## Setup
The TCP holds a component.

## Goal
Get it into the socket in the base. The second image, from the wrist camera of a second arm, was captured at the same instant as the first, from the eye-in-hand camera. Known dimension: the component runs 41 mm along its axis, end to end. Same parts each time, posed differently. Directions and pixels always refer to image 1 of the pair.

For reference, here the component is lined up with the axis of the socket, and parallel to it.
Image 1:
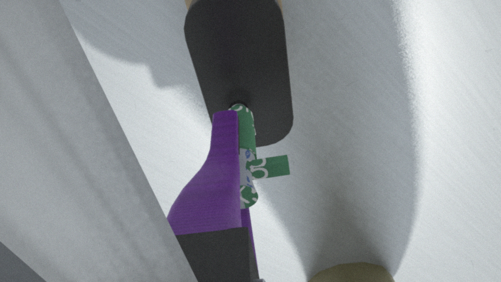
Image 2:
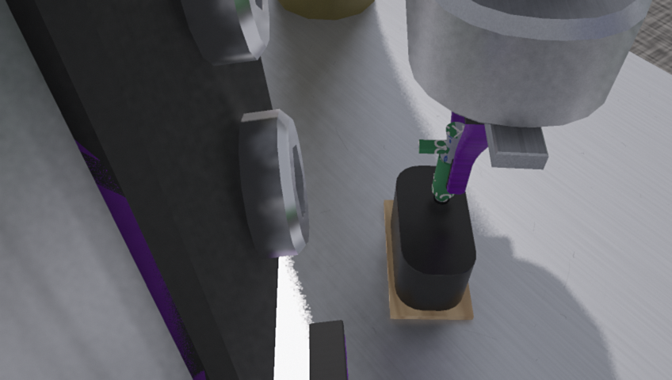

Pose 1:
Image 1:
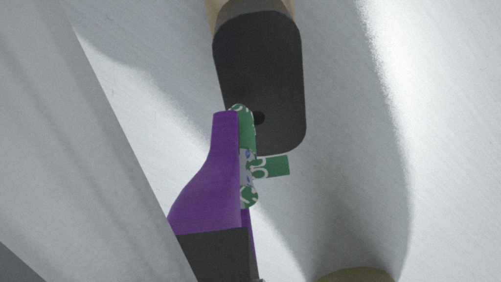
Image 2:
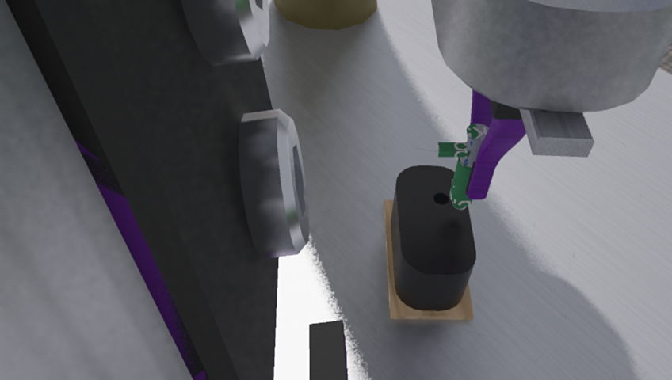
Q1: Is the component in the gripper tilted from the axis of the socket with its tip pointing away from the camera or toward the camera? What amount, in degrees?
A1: toward, 3 deg
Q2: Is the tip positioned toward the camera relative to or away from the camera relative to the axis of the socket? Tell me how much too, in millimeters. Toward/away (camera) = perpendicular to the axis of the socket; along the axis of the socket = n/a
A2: toward, 8.4 mm
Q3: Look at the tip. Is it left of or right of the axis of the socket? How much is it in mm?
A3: left, 6.6 mm
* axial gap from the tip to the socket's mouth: 7.2 mm

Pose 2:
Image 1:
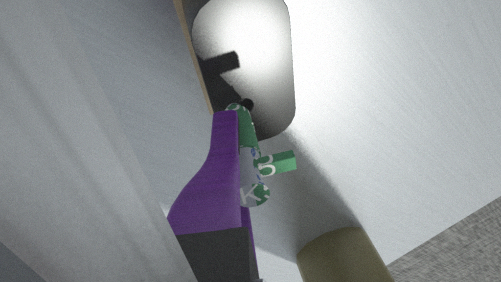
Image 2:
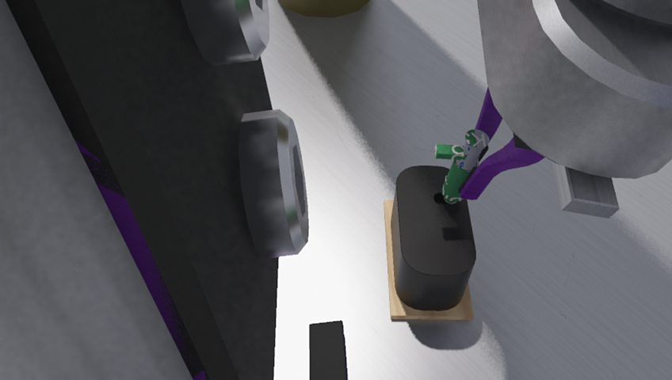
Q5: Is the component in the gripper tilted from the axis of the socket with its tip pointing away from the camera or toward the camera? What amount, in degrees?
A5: away, 5 deg
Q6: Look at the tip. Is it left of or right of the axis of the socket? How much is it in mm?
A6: left, 3.9 mm
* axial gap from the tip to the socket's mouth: 0.5 mm

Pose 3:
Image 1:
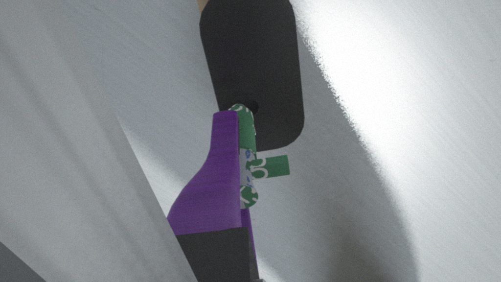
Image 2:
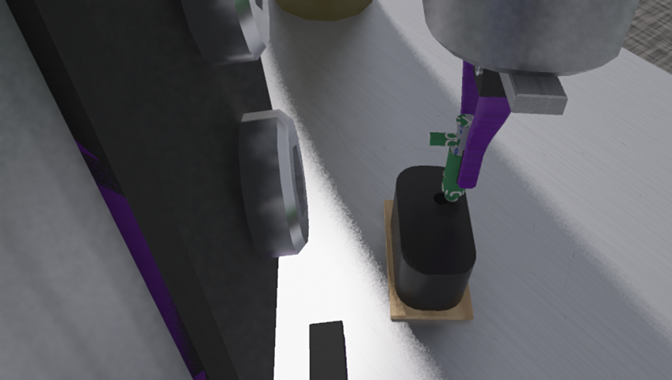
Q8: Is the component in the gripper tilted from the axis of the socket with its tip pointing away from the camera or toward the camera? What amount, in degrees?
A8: toward, 8 deg
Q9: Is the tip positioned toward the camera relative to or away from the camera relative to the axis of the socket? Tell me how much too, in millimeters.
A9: away, 0.1 mm
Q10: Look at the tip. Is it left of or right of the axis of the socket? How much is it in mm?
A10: left, 4.1 mm
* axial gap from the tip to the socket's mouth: 1.7 mm

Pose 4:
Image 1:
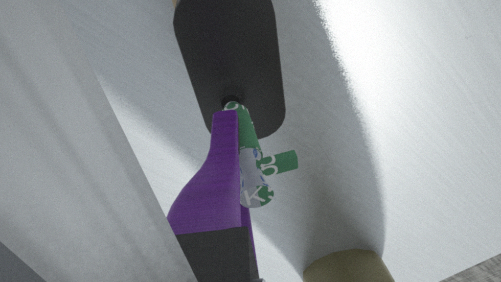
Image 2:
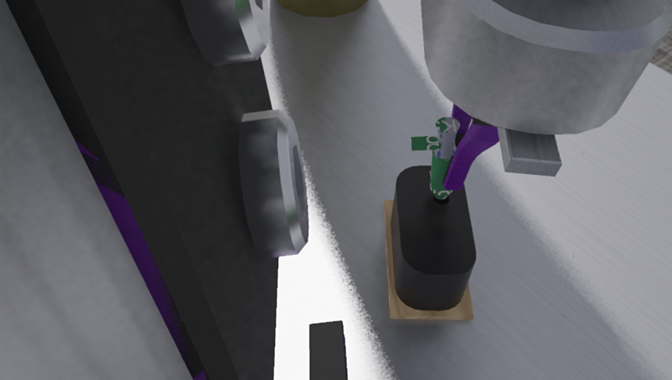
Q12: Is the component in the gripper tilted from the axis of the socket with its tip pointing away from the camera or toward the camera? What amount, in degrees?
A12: toward, 2 deg
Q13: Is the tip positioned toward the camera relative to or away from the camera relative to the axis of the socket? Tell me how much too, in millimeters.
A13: away, 1.2 mm
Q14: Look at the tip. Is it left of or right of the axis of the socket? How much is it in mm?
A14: right, 0.3 mm
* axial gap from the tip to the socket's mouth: 1.4 mm
